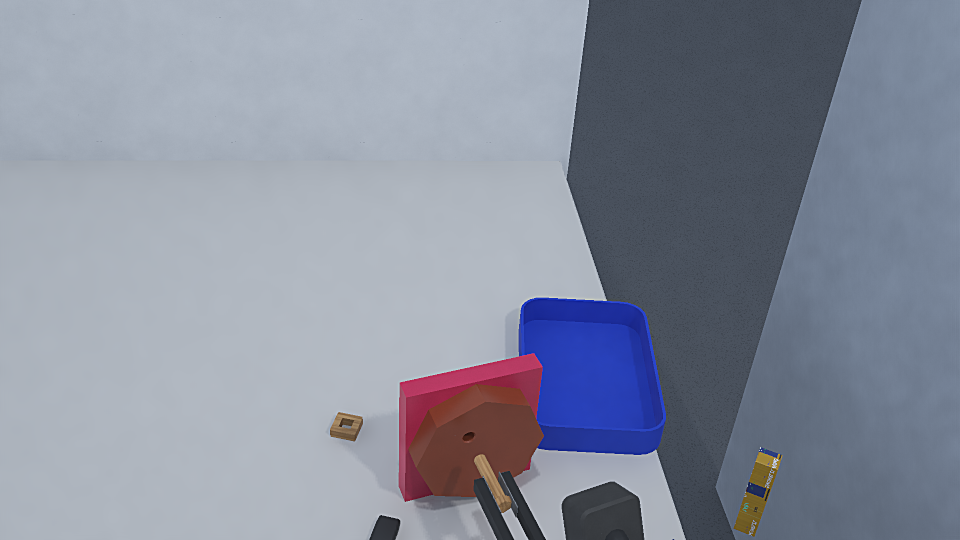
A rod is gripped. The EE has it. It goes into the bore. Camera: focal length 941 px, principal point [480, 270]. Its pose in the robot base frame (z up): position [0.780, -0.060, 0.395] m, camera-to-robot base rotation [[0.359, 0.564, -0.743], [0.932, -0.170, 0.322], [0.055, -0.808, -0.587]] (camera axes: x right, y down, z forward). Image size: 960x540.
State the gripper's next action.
It's lined up and straight, so guide it straight in.
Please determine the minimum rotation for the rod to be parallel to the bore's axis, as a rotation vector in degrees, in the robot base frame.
[0, 0, 0]
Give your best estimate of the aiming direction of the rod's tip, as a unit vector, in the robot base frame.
[-1.00, 0.00, 0.00]
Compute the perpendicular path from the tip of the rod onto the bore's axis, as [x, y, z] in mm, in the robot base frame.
[0.0, 0.0, 0.1]
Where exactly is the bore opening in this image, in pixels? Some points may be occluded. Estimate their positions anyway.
[469, 437]
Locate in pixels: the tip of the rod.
[479, 458]
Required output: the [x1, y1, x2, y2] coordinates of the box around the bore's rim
[463, 432, 474, 442]
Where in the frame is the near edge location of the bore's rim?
[467, 433]
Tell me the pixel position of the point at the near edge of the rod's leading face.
[477, 455]
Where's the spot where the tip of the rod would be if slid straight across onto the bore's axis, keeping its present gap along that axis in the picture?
[479, 458]
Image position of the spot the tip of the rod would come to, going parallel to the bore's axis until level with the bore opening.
[468, 437]
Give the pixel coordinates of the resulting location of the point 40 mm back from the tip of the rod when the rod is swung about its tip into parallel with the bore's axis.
[500, 500]
